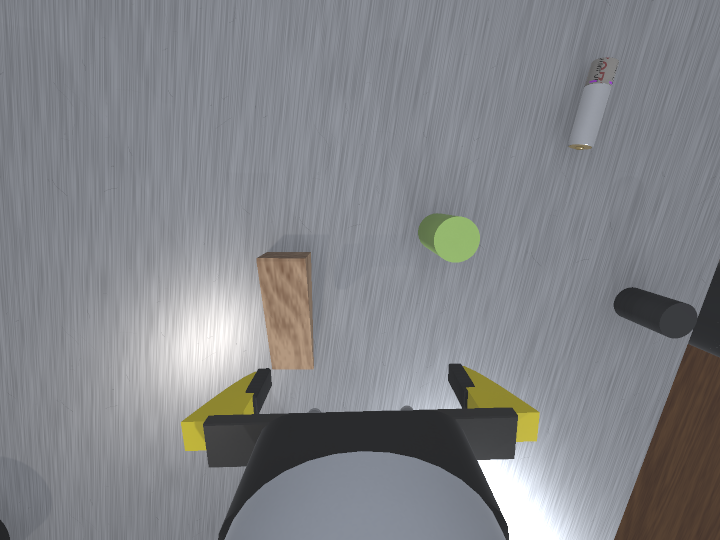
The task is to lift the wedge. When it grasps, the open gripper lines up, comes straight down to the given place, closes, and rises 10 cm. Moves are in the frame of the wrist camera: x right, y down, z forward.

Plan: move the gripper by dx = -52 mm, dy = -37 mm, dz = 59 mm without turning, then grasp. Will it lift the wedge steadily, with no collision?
Yes
